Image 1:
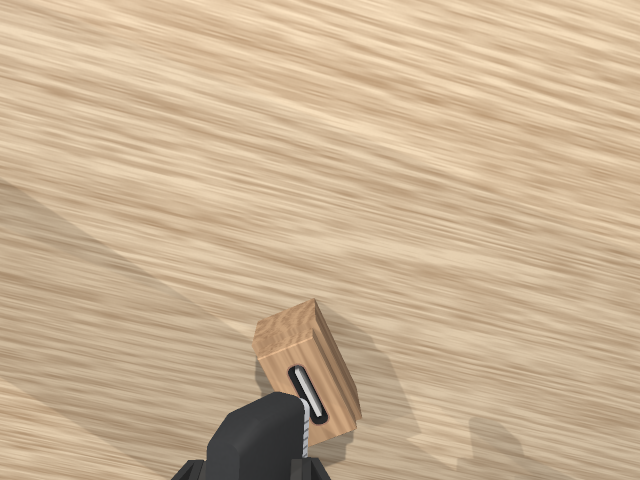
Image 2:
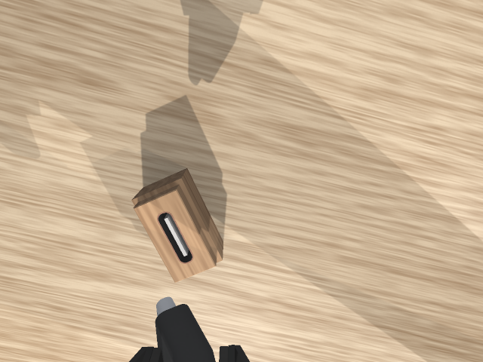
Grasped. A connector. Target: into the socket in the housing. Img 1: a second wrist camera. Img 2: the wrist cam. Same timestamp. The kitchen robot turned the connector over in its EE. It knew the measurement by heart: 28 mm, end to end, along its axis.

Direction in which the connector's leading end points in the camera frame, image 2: [-0.51, -0.46, 0.73]
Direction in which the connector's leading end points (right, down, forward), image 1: [0.49, 0.02, 0.87]
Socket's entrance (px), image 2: (175, 238)
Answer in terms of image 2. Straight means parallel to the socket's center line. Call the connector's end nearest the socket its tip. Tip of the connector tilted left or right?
Left
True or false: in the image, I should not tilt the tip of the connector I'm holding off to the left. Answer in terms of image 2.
True
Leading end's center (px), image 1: (298, 446)
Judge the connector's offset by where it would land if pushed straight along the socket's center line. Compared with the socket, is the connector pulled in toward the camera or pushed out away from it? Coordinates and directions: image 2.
Pushed out
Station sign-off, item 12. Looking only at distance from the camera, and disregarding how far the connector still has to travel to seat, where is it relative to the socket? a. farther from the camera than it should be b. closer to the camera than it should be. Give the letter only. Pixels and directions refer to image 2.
a
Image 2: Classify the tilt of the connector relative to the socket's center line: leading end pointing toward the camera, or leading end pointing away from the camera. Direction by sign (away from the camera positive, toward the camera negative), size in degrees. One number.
-5.3
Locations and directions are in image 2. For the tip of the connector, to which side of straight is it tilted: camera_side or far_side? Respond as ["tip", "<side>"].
["tip", "camera_side"]
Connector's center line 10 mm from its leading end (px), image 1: (275, 463)
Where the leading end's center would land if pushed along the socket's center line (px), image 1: (301, 364)
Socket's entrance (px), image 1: (308, 395)
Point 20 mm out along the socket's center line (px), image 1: (308, 437)
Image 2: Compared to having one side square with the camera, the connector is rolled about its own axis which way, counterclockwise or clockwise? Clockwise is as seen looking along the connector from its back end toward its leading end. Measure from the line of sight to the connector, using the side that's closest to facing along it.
Clockwise
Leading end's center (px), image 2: (165, 322)
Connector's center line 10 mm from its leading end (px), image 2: (178, 349)
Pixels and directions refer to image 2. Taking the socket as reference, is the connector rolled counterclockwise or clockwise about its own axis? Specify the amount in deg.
22.7° clockwise
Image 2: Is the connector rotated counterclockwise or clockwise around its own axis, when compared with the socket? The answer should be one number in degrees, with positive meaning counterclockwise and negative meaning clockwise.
-22.7
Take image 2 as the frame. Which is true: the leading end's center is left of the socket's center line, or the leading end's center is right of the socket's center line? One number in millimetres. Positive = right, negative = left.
5.9
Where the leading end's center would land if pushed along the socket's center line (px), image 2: (182, 263)
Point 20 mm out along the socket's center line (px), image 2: (166, 262)
